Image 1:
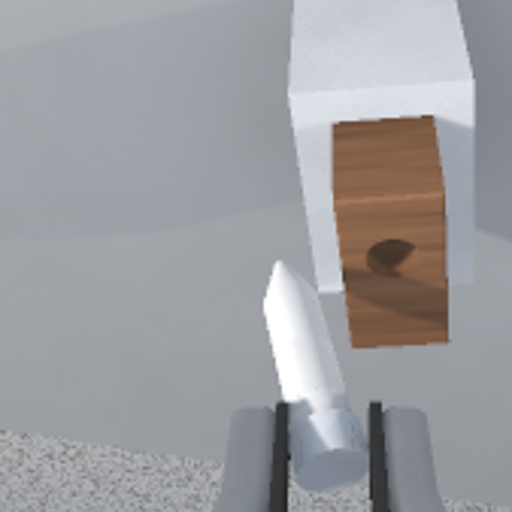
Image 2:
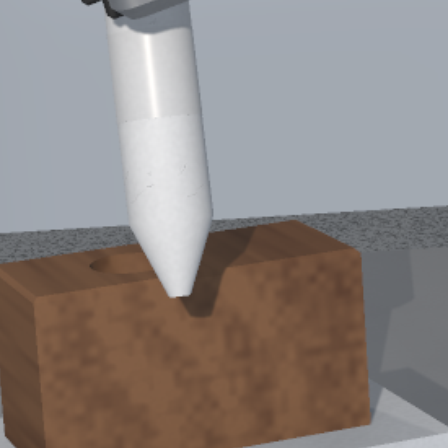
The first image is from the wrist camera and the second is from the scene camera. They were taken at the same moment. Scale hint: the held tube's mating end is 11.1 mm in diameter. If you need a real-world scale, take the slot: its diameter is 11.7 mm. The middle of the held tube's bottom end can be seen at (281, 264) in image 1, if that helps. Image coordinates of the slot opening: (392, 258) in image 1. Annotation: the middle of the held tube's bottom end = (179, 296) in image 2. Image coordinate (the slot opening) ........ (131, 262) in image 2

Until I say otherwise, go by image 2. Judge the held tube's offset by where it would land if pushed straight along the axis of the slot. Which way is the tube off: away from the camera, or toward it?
toward
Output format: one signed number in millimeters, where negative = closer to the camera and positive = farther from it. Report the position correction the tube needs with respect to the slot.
22.8
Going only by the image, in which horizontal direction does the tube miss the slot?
Rightward
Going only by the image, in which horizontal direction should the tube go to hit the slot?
Leftward
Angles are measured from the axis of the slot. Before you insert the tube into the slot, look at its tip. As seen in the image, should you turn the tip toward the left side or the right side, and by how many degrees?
The left side, 2.2 degrees
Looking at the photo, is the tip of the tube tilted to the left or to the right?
To the right.
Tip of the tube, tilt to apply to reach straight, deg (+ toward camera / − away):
-13.3°
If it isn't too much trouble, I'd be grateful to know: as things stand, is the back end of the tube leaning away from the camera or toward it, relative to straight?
Away
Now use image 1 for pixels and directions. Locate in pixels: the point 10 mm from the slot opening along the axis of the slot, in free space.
(395, 295)
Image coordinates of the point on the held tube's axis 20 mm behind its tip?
(301, 341)
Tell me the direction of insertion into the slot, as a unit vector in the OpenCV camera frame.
[0.00, -0.59, 0.81]
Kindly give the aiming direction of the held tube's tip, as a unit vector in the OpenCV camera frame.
[-0.23, -0.59, 0.78]
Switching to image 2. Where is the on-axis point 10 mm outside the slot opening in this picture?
(125, 193)
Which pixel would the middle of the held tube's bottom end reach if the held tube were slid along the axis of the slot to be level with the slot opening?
(180, 301)
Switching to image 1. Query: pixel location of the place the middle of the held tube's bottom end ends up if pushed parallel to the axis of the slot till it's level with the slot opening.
(281, 262)
